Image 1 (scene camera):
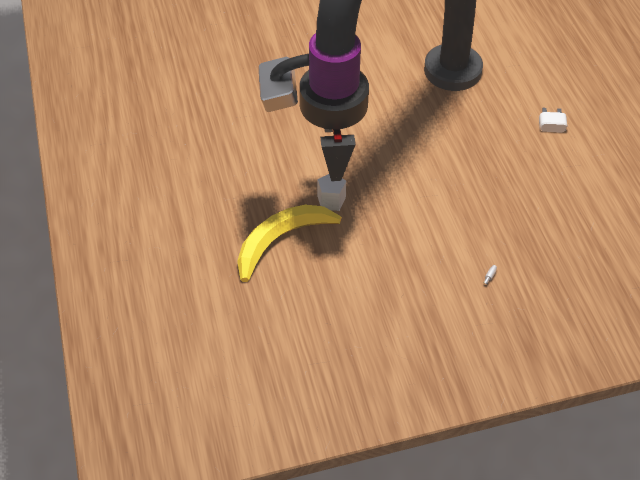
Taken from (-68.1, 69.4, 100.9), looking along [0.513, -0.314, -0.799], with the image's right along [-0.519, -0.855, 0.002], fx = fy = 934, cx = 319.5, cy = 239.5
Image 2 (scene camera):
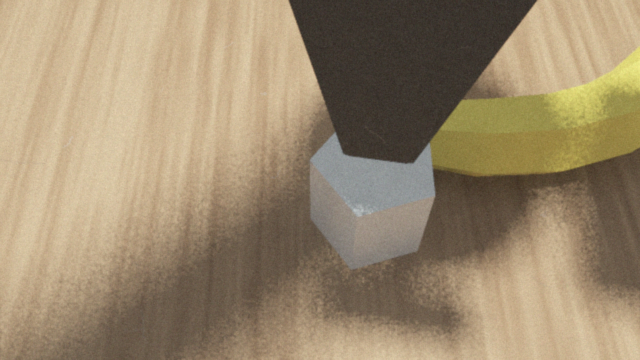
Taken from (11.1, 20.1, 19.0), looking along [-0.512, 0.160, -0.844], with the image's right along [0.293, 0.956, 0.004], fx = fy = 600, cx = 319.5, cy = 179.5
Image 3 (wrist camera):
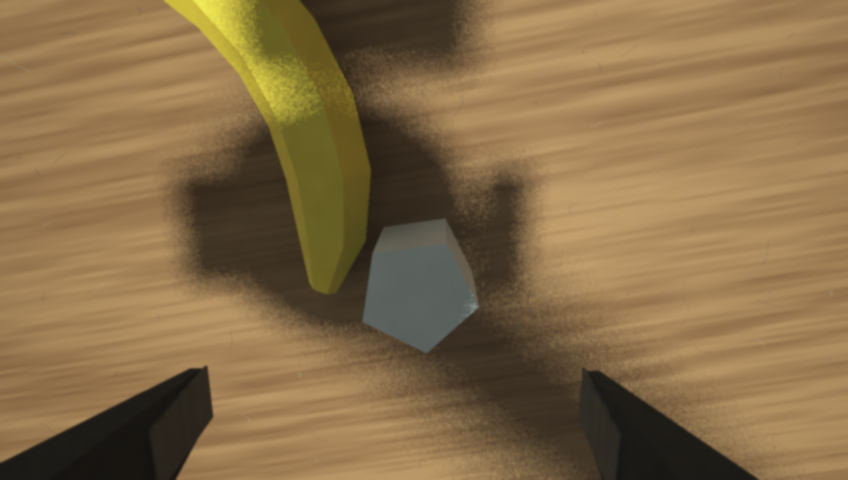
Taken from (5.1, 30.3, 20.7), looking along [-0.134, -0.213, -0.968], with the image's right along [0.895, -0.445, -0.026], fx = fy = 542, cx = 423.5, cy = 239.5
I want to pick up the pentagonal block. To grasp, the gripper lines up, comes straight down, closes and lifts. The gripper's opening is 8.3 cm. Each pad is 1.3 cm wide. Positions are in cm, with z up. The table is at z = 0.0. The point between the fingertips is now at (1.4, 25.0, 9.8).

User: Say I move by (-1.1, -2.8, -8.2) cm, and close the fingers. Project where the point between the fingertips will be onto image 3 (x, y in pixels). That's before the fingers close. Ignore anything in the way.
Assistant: (419, 351)

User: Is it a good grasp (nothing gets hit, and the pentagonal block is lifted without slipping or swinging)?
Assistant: No

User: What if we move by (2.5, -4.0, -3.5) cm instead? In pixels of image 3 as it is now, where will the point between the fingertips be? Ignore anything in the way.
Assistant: (538, 408)

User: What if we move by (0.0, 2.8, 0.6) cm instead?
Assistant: (328, 296)

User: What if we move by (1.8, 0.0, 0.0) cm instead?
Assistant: (468, 360)
